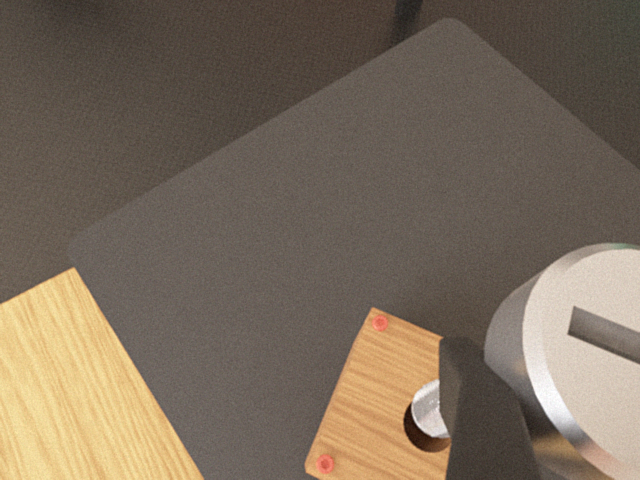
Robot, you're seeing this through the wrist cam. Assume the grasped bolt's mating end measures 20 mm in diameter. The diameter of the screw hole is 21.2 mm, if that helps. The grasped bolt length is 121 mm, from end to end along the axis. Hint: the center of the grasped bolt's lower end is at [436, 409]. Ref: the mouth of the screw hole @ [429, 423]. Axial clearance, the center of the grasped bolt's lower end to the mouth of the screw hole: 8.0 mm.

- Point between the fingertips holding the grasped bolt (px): [548, 369]
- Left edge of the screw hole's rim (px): [403, 423]
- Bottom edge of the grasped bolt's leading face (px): [438, 434]
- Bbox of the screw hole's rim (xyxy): [403, 396, 455, 453]
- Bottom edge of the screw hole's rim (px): [431, 453]
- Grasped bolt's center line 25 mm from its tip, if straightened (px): [455, 404]
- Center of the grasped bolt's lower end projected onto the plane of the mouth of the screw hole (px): [430, 411]
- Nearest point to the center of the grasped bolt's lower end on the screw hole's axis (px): [434, 423]
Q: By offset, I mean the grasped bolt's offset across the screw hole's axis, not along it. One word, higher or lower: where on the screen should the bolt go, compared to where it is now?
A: lower
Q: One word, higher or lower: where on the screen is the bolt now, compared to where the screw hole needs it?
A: higher
